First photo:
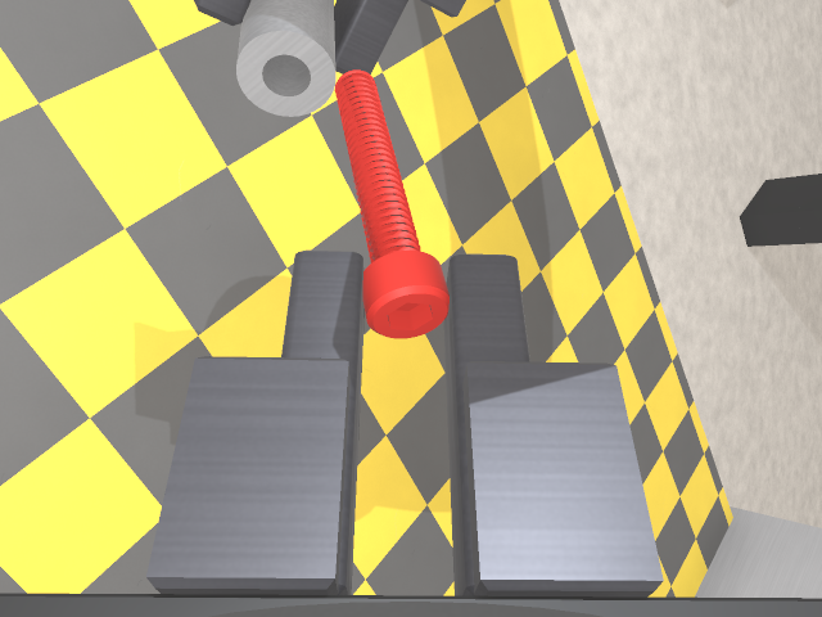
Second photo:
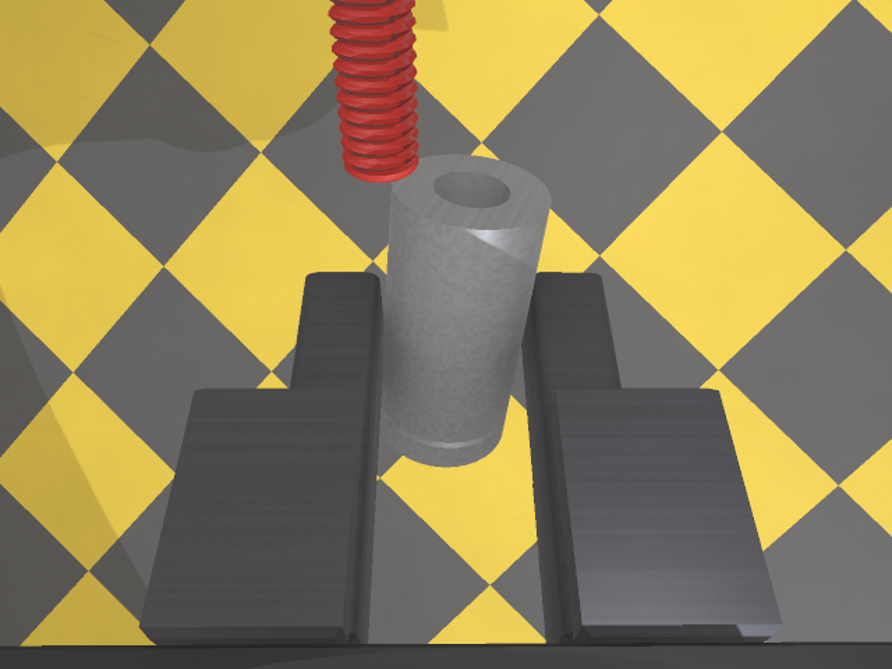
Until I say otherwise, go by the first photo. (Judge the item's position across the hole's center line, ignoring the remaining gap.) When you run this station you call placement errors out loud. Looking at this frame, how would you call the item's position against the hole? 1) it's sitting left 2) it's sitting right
2

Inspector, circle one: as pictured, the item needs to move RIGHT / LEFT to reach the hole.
Left

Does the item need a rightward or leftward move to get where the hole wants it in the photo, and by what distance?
Leftward, 16.3 mm

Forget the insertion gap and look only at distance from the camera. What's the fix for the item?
Move it away from the camera.

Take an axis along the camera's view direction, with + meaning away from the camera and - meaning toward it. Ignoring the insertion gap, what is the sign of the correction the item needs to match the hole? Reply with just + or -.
+

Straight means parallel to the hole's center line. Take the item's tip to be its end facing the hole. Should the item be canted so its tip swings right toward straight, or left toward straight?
Right

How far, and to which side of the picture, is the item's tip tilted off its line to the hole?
6° to the left

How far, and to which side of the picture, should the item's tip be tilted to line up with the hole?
6° to the right
